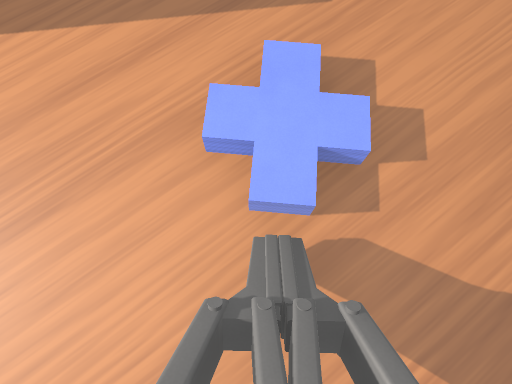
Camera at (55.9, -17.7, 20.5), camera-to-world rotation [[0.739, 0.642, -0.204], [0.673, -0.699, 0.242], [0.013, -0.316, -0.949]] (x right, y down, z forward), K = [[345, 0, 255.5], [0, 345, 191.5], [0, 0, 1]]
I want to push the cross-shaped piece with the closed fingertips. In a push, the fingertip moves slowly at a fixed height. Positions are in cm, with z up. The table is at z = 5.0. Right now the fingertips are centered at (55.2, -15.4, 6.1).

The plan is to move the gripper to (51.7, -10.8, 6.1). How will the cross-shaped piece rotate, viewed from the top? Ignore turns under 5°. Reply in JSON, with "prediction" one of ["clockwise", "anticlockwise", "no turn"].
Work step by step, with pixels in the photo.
The push goes from (276, 251) to (284, 129).
In the photo, it goes mostly up.
The center of mass is at (286, 124).
The push's line passes through the center of mass.
Pushing up, through the center of mass, slides it with almost no turn.
Answer: {"prediction": "no turn"}

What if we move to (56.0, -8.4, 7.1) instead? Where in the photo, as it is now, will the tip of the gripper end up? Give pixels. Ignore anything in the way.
(399, 141)
